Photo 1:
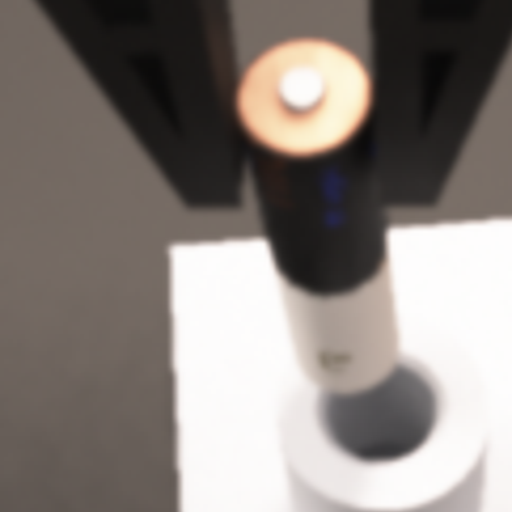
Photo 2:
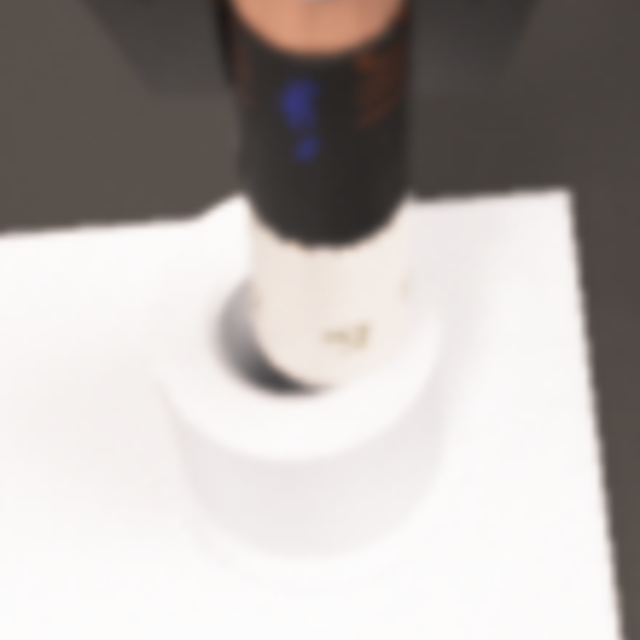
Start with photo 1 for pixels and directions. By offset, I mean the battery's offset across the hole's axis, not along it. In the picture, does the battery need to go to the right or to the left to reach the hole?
It needs to go to the right.

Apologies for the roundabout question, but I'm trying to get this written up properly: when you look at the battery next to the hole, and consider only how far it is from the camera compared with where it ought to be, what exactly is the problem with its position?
It's too far from the camera

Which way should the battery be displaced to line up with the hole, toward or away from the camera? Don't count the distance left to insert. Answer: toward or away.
toward

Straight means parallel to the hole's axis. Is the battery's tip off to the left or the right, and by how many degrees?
The right, 2°

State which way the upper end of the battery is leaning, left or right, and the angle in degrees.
Left, 2 degrees

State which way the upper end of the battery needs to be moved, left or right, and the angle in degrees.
Right, 2 degrees
